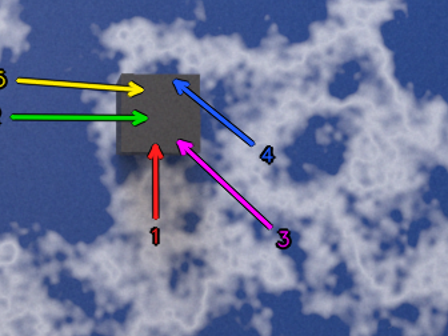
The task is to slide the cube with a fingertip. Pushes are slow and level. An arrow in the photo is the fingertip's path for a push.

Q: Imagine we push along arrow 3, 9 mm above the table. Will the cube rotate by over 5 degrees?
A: No.
